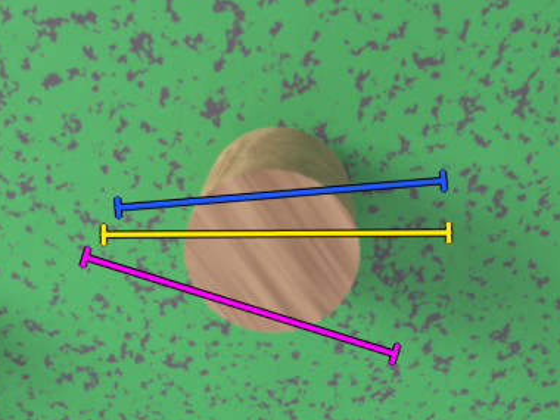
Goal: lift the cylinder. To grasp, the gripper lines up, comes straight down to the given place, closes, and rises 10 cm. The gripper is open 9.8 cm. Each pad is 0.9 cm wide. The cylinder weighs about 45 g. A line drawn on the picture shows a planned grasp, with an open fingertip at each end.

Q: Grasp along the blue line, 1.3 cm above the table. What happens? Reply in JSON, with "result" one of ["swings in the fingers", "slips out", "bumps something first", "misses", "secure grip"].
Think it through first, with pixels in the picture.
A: Open fingertips: (118, 207) and (443, 180)
Way in: clear.
The fingers overlap it by 3.2 cm from their tips.
Width at the pads: 4.5 cm
Once gripped, the pads press on it about 5° from head-on.
Weight: about 45 g
Center of mass: (275, 225), 0.6 cm horizontally from the middle of where it's gripped
The pads can hold that.
Answer: {"result": "secure grip"}
